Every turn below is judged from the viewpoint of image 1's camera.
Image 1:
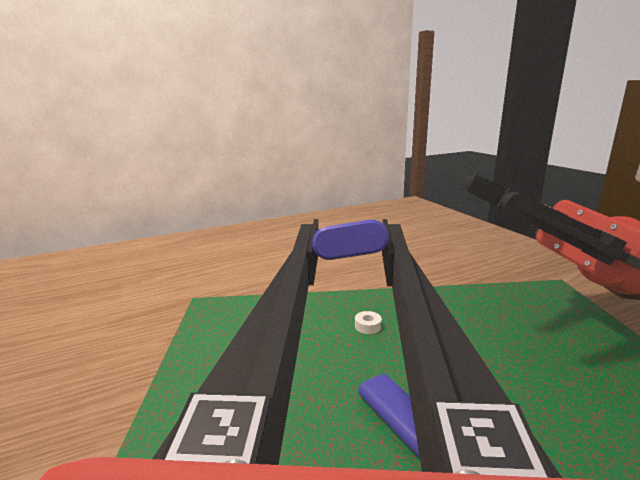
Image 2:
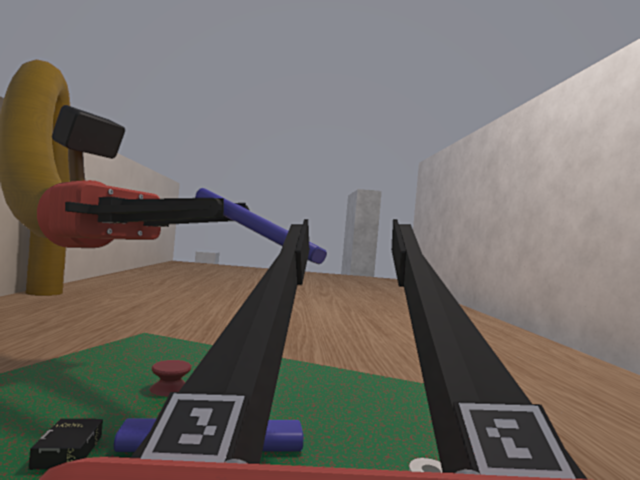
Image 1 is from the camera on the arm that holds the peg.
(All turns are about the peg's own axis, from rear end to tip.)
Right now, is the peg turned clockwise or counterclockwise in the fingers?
Counterclockwise
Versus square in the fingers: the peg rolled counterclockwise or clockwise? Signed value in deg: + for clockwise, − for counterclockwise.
-9
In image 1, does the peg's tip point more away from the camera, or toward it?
Away
